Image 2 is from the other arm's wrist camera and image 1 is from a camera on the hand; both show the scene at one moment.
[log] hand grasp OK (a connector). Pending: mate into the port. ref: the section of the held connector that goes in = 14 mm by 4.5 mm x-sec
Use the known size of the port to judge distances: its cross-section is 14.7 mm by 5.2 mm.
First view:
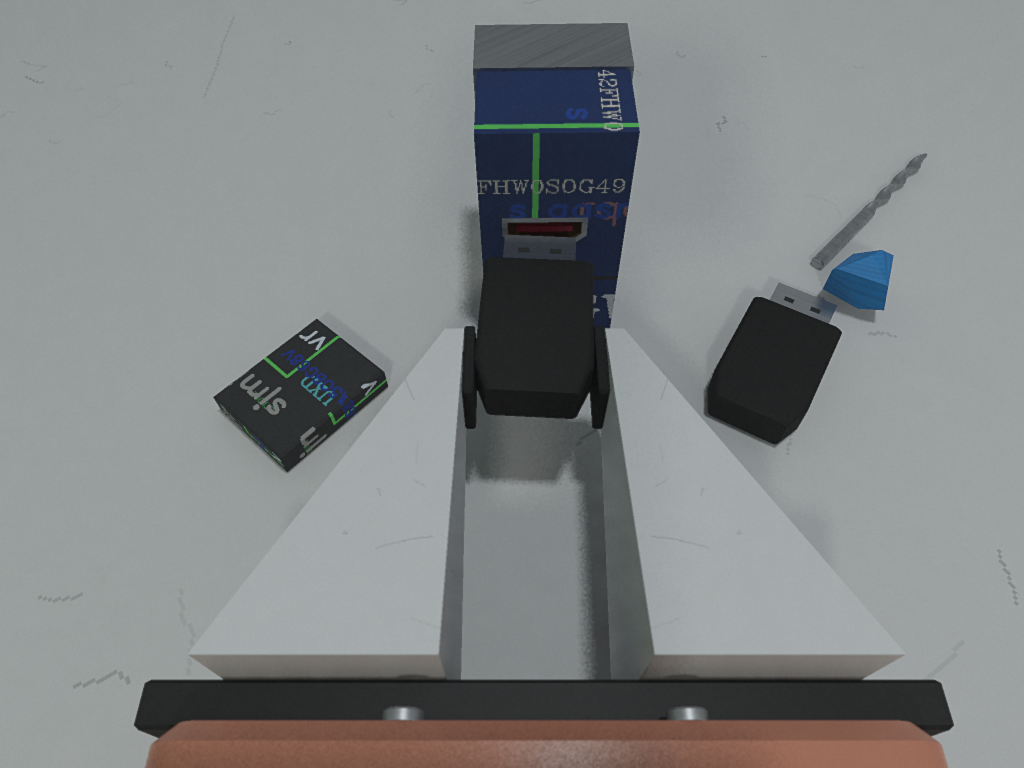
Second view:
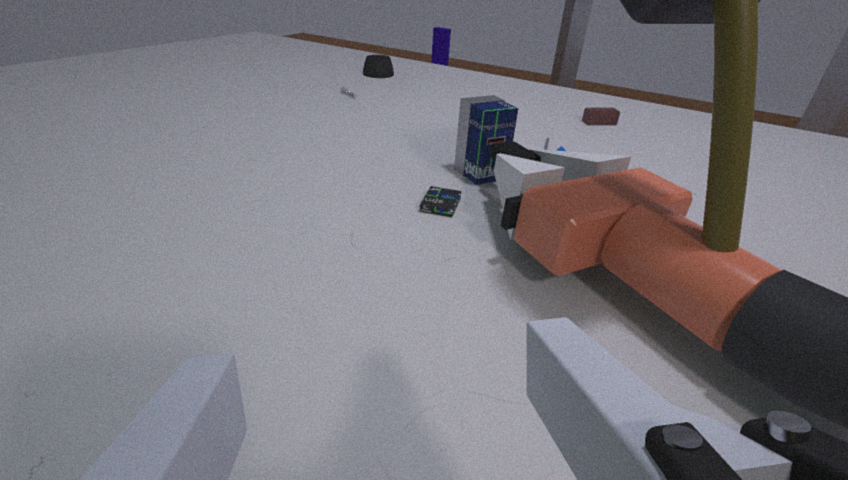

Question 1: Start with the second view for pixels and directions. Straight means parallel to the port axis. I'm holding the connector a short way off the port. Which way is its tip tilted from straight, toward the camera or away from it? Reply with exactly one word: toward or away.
away
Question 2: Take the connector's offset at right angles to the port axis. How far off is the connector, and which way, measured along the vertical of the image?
2 mm toward the bottom
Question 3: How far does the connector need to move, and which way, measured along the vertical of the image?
2 mm toward the top
